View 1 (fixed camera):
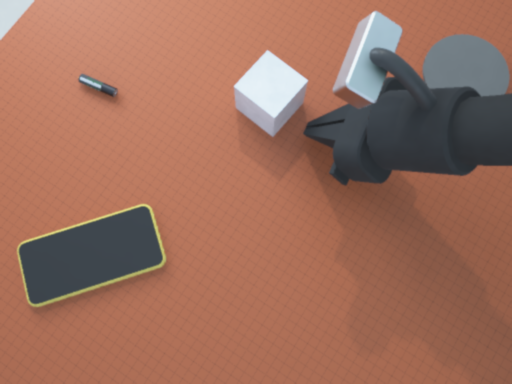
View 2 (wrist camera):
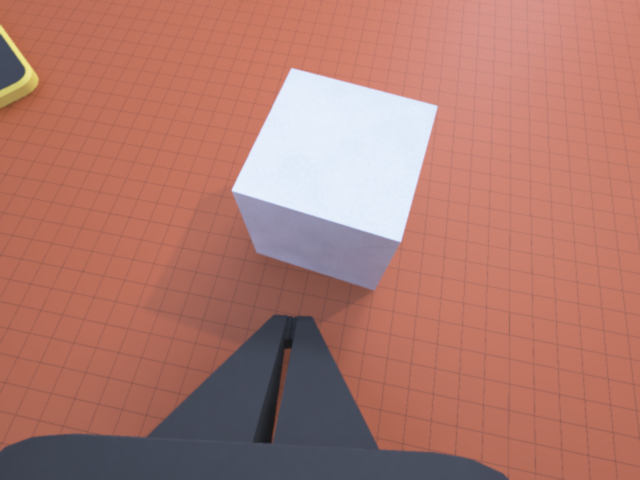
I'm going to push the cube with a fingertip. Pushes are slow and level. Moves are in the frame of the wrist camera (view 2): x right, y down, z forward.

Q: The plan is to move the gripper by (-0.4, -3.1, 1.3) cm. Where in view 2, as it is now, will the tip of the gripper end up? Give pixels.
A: (286, 238)

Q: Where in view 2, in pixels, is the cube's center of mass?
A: (336, 188)

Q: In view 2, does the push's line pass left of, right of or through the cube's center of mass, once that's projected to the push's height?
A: Left of it

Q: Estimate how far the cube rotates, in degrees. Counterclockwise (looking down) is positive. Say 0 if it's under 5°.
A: -10

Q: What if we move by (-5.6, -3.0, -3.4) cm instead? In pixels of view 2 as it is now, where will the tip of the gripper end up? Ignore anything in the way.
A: (87, 241)

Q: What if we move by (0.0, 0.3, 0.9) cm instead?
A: (294, 324)

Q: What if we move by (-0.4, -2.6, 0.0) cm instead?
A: (283, 252)
